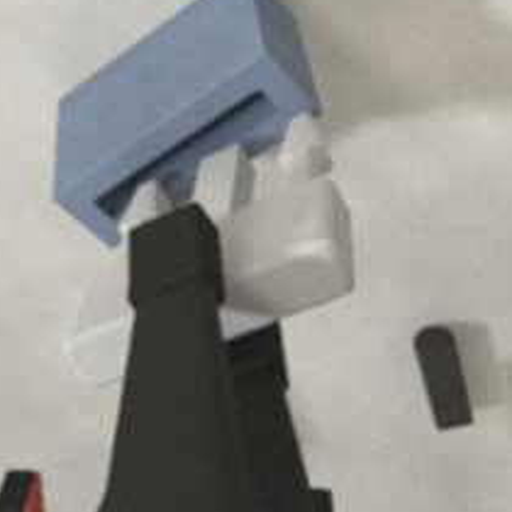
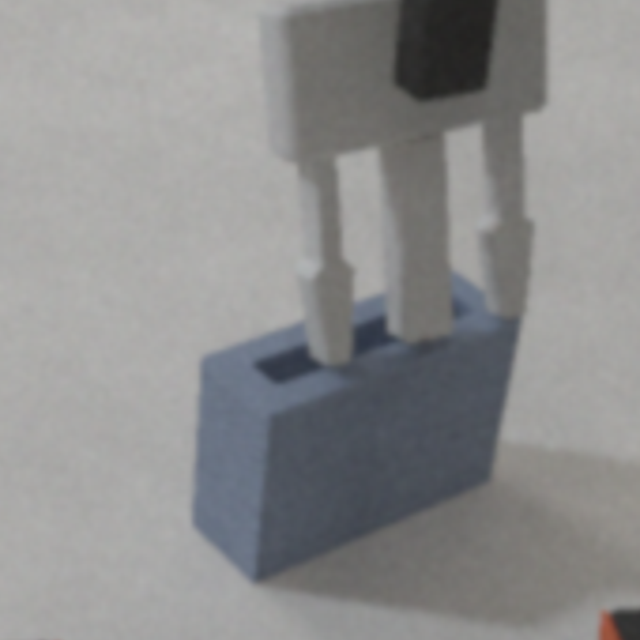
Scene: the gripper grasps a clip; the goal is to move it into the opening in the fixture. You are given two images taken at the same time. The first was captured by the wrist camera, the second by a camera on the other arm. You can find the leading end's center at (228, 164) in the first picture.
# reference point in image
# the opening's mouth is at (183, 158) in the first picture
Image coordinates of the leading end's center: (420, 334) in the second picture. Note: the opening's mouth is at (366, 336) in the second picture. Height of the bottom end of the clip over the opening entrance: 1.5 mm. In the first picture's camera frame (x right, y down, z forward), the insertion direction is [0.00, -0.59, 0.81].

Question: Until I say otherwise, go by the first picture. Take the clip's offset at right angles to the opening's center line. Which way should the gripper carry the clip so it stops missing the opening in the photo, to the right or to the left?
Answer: It should carry it to the left.
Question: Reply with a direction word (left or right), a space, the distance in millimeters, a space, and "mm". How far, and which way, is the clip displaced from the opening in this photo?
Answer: right 7.8 mm
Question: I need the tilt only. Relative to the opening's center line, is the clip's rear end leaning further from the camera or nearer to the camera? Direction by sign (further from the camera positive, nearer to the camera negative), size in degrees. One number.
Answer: -15
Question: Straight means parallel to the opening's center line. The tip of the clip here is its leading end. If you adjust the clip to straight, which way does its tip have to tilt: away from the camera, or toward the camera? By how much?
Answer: Toward the camera, 15 degrees
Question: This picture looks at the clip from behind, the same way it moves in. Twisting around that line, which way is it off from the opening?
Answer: Clockwise.
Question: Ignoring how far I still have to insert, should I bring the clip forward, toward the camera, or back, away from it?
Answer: I should bring it forward.
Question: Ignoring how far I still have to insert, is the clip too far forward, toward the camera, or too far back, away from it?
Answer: It's too far back.
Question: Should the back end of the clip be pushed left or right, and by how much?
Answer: Right, 8°
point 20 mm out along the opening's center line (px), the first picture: (190, 234)
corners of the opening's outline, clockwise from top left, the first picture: (90, 201), (259, 87), (282, 111), (114, 222)
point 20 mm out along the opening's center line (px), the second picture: (382, 217)
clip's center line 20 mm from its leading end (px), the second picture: (414, 201)
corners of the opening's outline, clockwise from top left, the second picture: (249, 363), (448, 291), (477, 311), (276, 386)
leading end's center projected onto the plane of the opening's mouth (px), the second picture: (419, 342)
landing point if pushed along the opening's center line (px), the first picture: (227, 158)
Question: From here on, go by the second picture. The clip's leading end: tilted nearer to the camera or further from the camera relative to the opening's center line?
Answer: nearer
